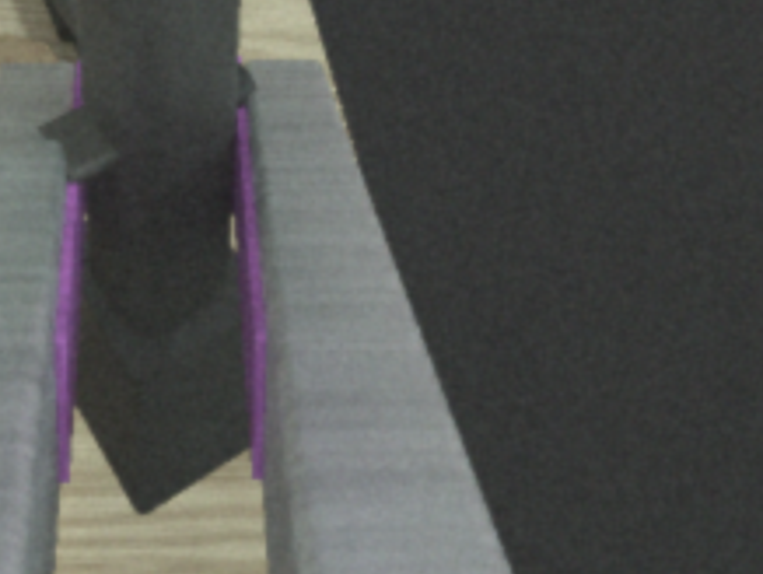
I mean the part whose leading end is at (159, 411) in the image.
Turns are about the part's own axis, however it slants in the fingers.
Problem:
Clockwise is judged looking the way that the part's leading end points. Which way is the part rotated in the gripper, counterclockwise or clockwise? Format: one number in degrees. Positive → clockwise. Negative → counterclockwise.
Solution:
-31

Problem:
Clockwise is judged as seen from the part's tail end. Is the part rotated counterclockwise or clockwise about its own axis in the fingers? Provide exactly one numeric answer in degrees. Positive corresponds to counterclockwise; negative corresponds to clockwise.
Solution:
31
